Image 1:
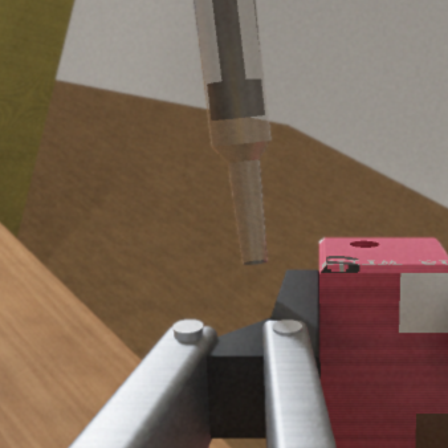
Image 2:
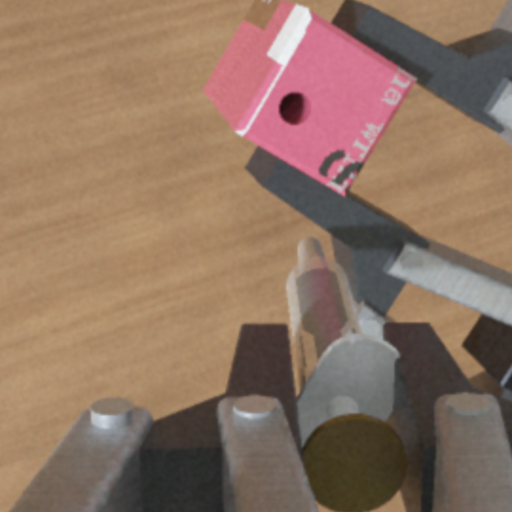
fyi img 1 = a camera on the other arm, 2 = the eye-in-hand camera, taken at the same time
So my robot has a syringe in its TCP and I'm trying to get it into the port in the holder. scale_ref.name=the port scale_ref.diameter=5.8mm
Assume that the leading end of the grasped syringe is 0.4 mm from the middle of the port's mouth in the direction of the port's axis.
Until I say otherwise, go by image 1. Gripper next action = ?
Tilt the syringe's tail end 6 degrees to the right and 5 degrees nearer to the camera, pivoting on its leading end. Shift the syringe 20.1 mm to the right and 15.5 mm further from the camera. Then slide it straight in.
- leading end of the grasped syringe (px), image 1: x=255, y=262
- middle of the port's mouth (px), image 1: x=364, y=244
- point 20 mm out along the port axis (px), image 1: x=366, y=140
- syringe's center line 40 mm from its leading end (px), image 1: x=227, y=26
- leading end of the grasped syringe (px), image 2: x=309, y=248
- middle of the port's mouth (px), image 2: x=294, y=108
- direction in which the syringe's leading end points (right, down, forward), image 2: [-0.04, -0.36, 0.93]
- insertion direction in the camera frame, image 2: [-0.17, -0.32, 0.93]
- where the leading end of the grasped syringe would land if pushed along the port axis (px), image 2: x=309, y=247
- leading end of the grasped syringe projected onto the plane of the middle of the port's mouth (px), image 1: x=255, y=264

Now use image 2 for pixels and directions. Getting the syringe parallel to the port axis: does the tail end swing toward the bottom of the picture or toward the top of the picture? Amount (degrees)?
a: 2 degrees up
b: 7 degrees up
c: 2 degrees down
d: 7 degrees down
a

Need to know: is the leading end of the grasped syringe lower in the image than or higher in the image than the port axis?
lower

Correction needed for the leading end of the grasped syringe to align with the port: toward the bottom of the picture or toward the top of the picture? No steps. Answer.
up
